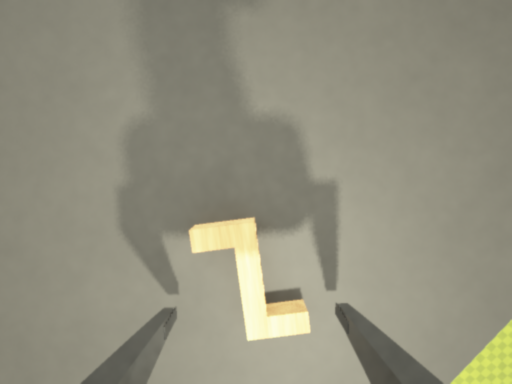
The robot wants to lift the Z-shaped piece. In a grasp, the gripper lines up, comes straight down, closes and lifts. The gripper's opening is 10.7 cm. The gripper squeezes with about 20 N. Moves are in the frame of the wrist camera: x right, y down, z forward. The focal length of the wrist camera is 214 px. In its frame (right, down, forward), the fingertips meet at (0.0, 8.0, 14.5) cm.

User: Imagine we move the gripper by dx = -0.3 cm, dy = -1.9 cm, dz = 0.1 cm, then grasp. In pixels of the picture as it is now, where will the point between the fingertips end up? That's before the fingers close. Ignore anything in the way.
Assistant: (251, 280)

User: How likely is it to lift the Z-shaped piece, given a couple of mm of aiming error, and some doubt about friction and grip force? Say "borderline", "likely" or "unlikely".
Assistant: likely

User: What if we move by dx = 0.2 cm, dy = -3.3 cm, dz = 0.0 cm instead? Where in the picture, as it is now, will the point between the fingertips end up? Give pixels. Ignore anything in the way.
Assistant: (258, 261)

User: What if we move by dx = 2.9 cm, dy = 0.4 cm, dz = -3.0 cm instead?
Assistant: (310, 349)
